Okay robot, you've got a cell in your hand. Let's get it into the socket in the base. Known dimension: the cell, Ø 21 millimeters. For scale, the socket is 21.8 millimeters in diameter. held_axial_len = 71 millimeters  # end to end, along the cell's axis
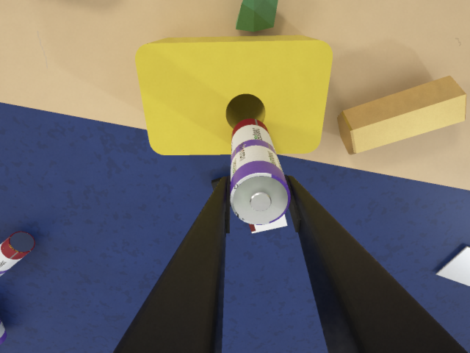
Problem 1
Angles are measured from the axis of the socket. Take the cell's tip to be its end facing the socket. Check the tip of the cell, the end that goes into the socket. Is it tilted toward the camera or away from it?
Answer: Away from it
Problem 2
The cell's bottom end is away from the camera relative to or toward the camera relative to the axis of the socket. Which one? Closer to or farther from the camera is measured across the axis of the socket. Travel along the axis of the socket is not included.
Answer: away
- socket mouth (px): [245, 113]
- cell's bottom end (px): [250, 136]
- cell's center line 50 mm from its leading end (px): [256, 175]
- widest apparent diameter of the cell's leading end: 37 px
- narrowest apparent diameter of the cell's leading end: 35 px
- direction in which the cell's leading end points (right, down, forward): [0.01, -0.44, 0.90]
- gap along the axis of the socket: 0.7 mm
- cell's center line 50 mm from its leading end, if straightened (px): [255, 181]
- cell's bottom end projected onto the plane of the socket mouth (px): [250, 136]
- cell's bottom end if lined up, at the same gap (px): [245, 114]
